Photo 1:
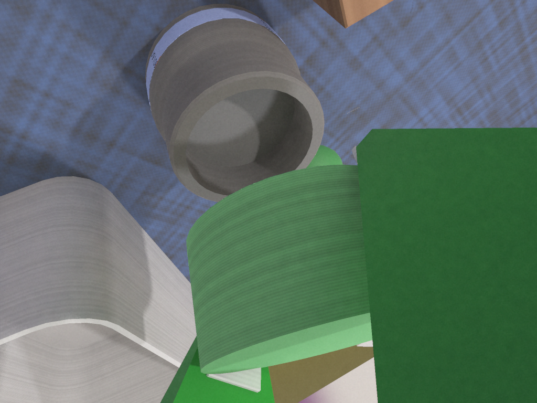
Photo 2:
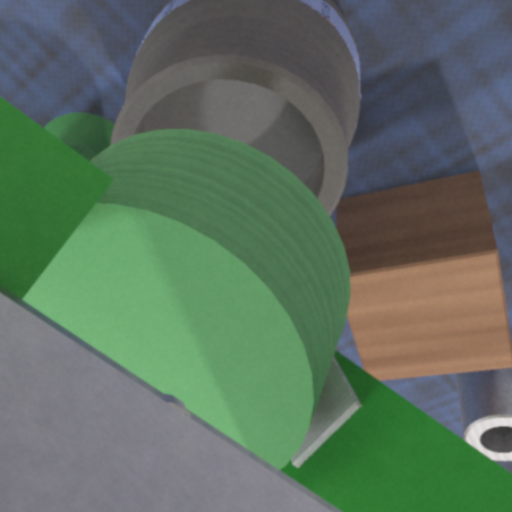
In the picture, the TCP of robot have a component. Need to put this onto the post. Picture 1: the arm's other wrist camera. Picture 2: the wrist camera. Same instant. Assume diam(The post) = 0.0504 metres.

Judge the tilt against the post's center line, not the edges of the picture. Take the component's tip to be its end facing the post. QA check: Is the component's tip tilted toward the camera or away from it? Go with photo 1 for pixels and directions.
The tip is tilted 9° toward the camera.
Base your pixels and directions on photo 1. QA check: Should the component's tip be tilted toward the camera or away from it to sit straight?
The tip should be tilted 9° away from the camera.
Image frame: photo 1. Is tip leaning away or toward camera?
toward
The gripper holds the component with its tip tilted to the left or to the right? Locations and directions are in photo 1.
The tip is tilted to the right.
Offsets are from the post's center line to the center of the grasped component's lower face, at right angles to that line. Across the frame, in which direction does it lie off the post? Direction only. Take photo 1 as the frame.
right
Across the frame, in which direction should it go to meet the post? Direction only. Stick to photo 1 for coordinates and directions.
left
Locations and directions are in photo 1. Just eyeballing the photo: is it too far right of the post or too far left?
It's too far right.
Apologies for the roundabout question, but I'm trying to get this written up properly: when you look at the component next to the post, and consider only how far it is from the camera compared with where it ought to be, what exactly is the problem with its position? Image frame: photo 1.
It's too far from the camera
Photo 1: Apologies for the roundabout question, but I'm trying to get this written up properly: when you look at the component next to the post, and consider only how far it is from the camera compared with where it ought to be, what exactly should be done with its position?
Move it closer to the camera
